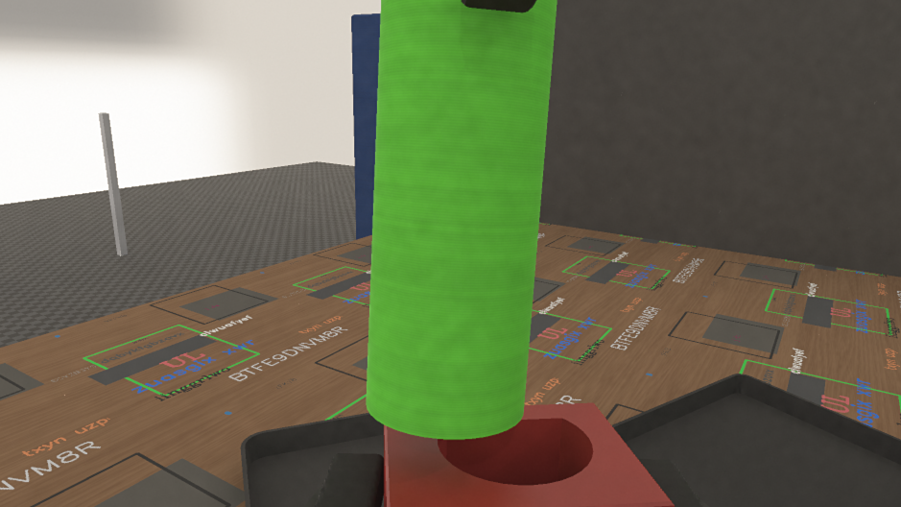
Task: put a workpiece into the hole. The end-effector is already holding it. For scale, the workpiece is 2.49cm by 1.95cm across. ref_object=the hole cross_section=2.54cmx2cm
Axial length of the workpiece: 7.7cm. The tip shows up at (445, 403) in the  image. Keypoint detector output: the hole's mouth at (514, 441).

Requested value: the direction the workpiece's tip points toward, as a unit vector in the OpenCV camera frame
[-0.06, 0.99, 0.16]
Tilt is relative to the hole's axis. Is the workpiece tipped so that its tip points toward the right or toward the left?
Its tip points toward the left.
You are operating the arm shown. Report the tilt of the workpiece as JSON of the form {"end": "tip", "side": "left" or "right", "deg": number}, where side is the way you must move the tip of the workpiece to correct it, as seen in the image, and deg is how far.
{"end": "tip", "side": "right", "deg": 2}
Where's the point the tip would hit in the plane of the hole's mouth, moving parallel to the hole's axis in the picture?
(444, 445)
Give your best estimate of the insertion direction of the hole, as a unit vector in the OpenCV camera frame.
[-0.02, 0.98, 0.21]
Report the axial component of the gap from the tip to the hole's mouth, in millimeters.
7
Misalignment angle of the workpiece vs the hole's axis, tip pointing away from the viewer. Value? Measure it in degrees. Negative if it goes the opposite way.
-3
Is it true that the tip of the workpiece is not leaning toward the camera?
No
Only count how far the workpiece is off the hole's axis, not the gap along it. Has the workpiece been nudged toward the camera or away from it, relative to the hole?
Toward it
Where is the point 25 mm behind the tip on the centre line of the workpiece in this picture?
(454, 247)
